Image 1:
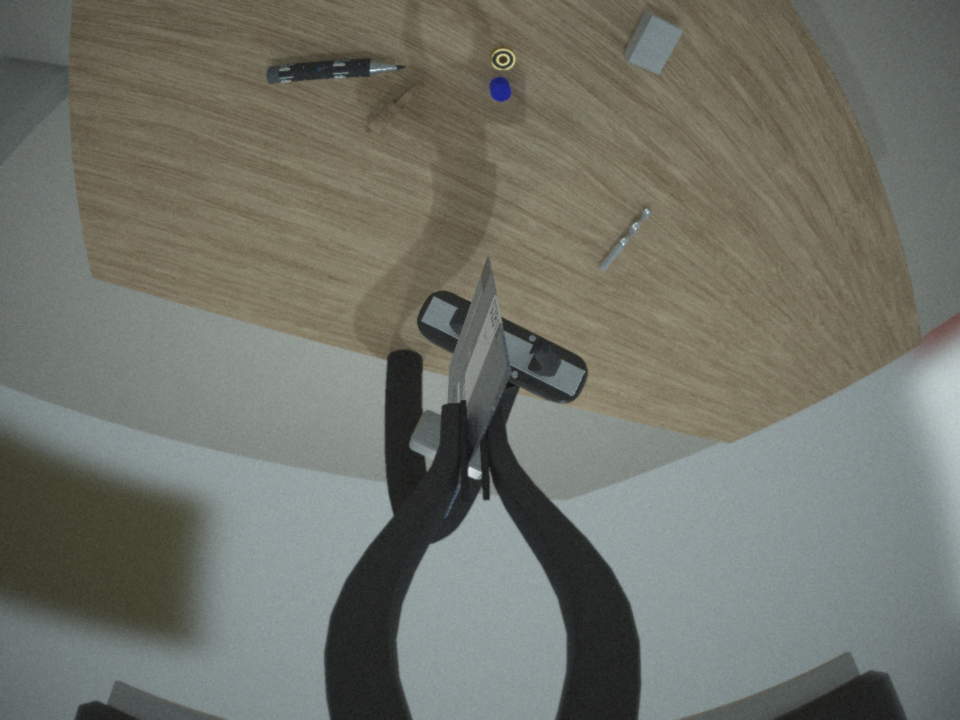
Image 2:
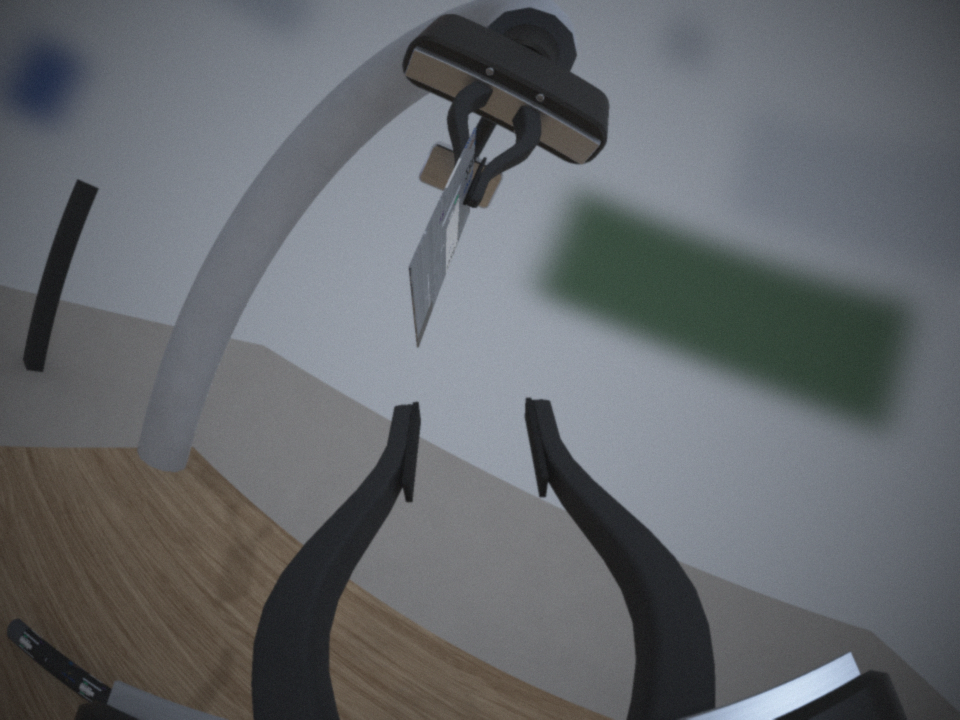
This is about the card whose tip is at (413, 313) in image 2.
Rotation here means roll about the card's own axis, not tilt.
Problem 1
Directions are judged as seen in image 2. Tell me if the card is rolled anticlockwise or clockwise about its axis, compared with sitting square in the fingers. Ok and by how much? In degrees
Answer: Anticlockwise, 20 deg
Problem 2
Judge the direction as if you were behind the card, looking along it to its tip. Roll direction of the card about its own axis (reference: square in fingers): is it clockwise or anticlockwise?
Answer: Clockwise
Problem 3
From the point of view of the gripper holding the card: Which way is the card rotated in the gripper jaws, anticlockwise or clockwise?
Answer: Clockwise
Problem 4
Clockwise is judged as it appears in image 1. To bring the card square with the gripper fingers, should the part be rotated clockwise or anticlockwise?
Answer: Anticlockwise
